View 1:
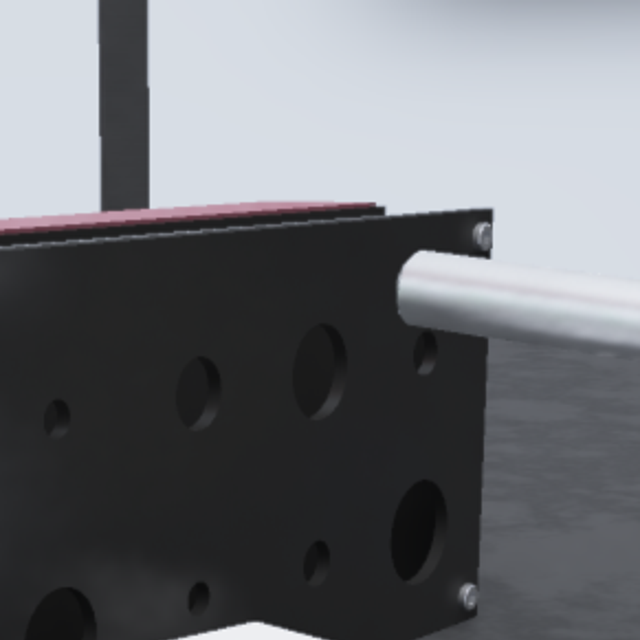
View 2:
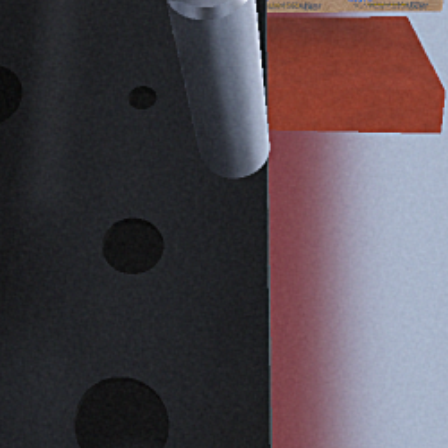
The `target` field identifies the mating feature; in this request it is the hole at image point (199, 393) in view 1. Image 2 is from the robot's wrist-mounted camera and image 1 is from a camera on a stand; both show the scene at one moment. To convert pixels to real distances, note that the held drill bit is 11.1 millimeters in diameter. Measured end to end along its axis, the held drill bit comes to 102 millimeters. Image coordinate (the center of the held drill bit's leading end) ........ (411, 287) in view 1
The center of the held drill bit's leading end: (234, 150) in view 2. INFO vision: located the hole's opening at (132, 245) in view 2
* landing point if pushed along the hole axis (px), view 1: (202, 277)
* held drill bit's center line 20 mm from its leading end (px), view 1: (531, 304)
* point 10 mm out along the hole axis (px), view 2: (129, 223)
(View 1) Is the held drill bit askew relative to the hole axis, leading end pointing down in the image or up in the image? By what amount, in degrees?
5° up
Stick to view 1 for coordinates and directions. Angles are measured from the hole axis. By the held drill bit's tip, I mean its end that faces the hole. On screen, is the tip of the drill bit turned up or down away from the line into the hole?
up
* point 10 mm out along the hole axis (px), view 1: (247, 398)
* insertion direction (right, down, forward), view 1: [-0.74, -0.17, 0.65]
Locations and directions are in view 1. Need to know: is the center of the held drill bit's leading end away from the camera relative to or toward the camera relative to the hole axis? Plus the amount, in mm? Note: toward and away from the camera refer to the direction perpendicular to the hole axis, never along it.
1.7 mm toward
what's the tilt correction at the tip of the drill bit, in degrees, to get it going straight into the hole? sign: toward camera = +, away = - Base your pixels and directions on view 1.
-3°
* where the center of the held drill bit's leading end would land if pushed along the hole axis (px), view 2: (230, 254)
